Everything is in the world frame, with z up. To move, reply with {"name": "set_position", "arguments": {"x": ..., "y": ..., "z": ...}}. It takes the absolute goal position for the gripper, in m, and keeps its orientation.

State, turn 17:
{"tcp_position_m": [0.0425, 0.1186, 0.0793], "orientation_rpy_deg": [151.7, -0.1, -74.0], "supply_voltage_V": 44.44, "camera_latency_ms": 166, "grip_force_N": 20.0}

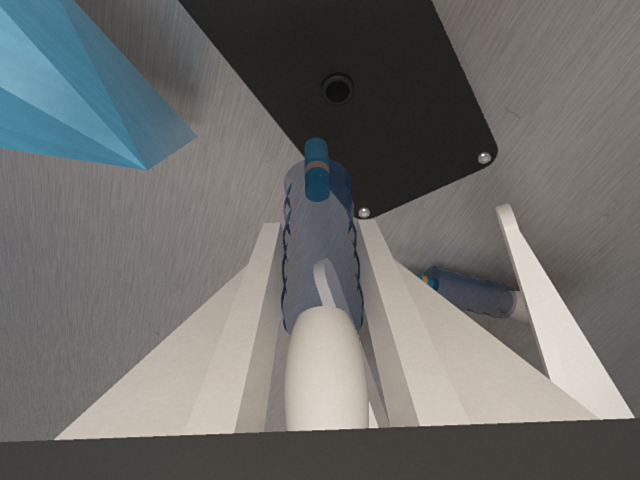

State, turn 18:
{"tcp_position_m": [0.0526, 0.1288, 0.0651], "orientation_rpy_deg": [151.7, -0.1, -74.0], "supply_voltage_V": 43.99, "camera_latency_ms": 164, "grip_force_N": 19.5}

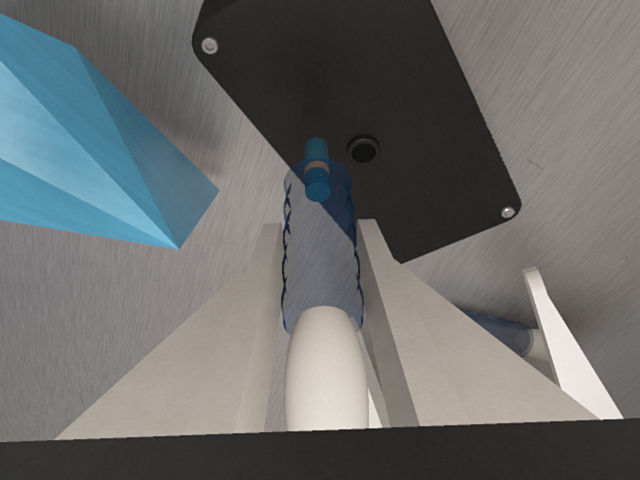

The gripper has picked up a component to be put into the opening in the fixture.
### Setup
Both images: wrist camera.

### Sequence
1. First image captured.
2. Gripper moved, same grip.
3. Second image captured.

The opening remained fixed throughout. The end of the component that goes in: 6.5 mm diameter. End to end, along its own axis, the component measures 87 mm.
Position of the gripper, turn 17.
[0.0425, 0.1186, 0.0793]
